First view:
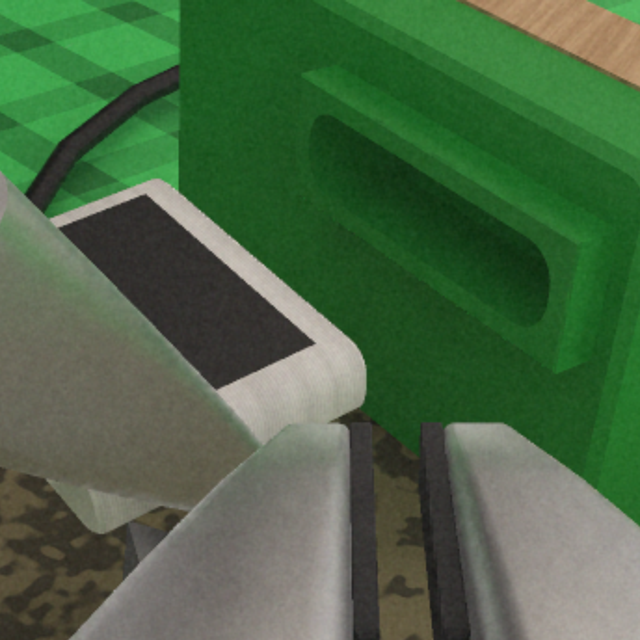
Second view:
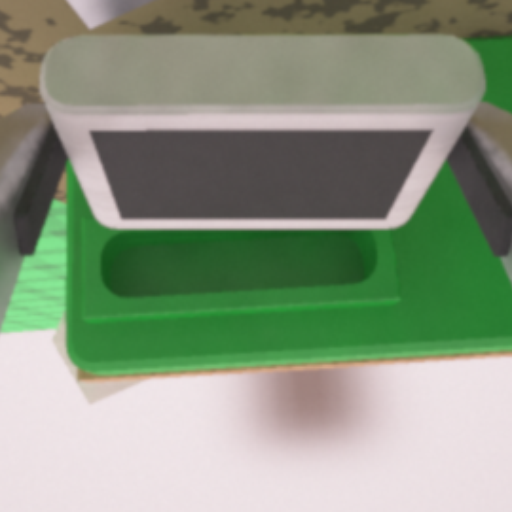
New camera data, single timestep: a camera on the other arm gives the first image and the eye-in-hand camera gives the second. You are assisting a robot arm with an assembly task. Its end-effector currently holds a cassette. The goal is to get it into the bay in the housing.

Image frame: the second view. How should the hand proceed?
Tilt the cassette's back end 7° toward the bottom of the picture, pivoting on its leading end. Twist it 4° counterclockwise, as seen from its back end. Shift the cassette 2 mm left and 5 mm toward the bottom of the picture. Then push it straight in.
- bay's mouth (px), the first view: [419, 215]
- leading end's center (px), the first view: [255, 284]
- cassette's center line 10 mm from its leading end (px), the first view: [199, 309]
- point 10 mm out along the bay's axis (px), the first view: [369, 230]
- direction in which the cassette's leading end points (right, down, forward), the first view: [0.81, -0.42, 0.41]
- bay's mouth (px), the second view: [238, 257]
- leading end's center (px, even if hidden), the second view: [251, 198]
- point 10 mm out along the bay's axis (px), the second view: [239, 247]
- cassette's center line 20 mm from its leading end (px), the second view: [255, 149]
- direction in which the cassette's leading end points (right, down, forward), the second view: [0.02, 0.44, 0.90]
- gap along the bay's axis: 30 mm
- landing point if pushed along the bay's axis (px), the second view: [246, 234]
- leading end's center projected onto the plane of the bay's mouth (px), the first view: [408, 237]
